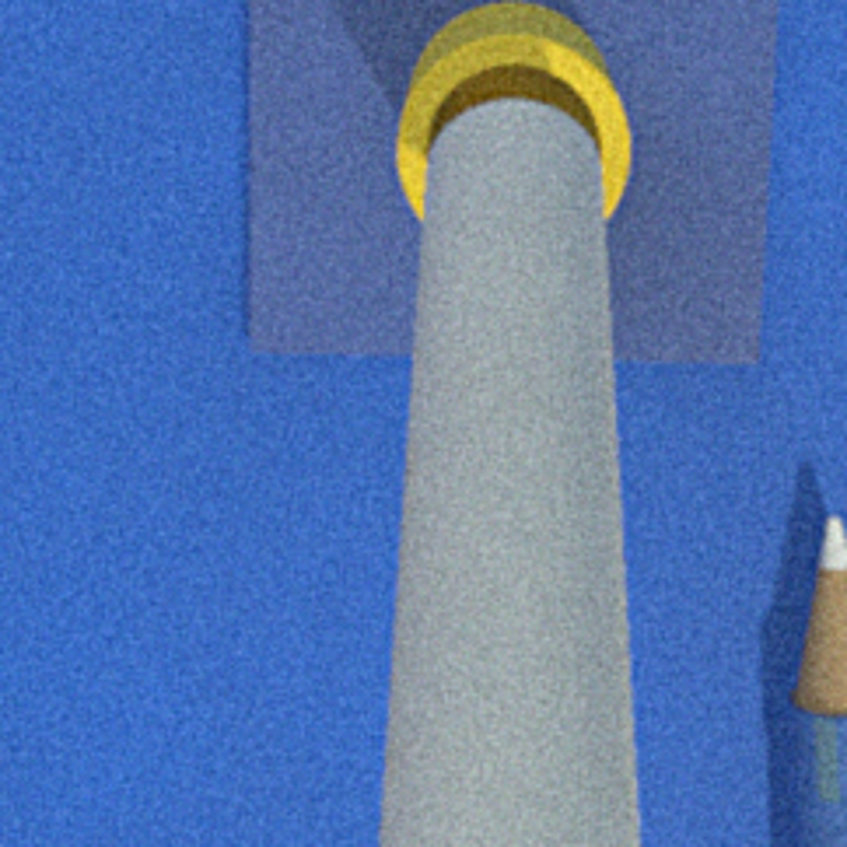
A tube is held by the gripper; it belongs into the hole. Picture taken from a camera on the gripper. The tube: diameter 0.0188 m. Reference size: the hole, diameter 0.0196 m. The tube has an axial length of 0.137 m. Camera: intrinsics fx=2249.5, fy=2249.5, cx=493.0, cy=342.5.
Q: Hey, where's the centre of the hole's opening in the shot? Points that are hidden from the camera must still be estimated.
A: (513, 151)
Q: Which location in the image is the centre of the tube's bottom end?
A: (513, 177)
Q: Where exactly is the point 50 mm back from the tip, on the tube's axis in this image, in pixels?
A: (512, 469)
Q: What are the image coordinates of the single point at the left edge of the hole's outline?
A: (425, 151)
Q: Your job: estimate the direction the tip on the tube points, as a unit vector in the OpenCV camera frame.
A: [0.01, -0.57, 0.82]
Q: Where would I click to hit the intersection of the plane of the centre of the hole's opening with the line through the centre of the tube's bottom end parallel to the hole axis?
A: (513, 159)
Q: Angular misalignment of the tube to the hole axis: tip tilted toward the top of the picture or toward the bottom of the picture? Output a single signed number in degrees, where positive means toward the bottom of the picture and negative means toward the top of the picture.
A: -20
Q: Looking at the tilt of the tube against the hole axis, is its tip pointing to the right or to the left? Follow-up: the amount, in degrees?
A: right, 1°
